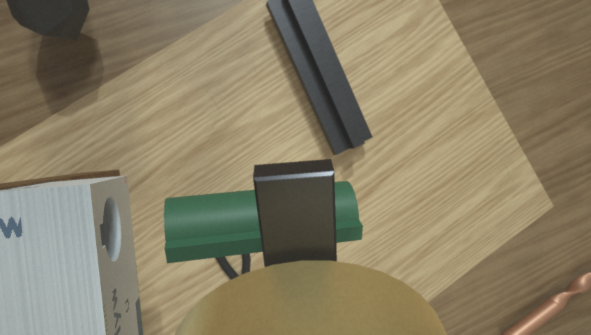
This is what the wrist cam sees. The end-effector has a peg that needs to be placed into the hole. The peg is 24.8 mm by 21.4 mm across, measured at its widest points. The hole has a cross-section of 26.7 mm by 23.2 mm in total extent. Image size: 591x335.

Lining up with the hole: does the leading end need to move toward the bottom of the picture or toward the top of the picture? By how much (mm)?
up, 2.6 mm

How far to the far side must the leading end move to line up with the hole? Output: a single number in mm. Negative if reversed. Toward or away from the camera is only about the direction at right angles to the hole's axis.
18.8

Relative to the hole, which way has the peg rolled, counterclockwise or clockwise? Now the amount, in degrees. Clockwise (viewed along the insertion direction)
counterclockwise, 24°
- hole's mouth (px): [112, 228]
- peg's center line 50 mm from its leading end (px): [314, 214]
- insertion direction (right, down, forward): [-0.98, 0.09, -0.17]
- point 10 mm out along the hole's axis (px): [141, 225]
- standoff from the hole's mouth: 22.4 mm
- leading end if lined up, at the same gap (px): [175, 221]
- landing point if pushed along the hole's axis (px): [97, 237]
